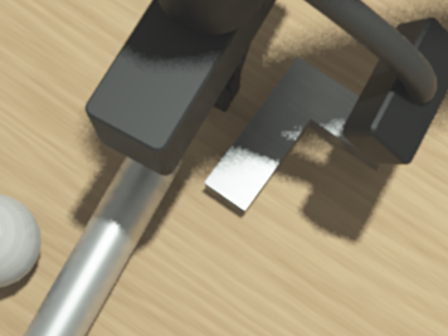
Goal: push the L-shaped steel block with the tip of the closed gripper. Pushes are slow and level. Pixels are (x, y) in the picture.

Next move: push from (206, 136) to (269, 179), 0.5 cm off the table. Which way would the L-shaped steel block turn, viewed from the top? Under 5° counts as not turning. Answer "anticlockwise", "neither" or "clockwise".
anticlockwise
